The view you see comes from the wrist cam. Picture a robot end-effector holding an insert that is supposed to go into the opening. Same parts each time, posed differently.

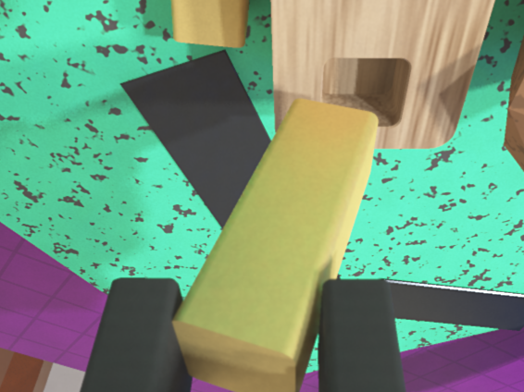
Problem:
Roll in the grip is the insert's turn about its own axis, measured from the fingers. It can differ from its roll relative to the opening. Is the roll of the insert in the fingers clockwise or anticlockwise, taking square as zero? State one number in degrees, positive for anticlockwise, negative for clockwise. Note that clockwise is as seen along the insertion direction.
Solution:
0
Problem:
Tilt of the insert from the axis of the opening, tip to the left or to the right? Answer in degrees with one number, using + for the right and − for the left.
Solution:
18
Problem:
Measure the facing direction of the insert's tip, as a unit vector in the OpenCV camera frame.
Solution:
[0.32, -0.68, 0.66]

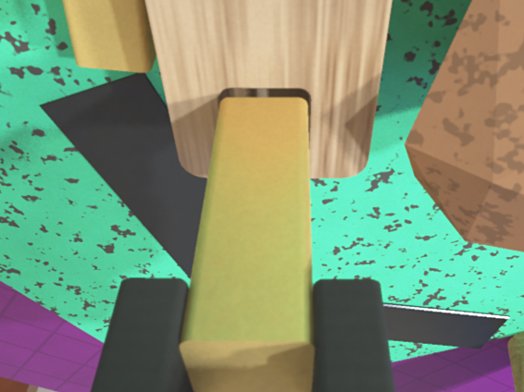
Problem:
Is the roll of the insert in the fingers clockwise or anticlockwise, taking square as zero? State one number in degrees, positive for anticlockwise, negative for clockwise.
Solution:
0
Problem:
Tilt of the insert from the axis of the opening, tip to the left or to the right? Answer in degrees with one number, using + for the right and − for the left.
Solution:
0
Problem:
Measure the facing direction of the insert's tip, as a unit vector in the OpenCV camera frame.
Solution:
[0.01, -0.72, 0.69]

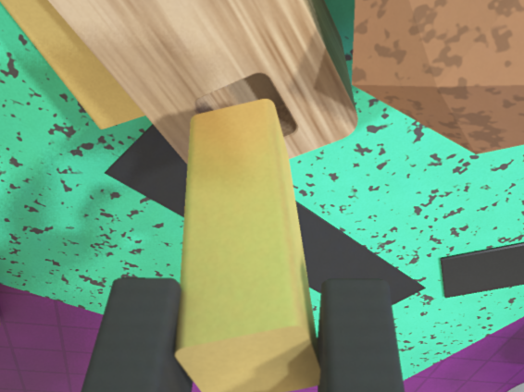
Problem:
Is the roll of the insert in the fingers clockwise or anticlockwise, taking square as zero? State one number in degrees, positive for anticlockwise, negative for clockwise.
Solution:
12
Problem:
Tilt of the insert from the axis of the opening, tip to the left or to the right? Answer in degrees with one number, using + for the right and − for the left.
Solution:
-4
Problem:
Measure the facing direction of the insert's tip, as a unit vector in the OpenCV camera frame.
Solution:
[-0.10, -0.68, 0.72]
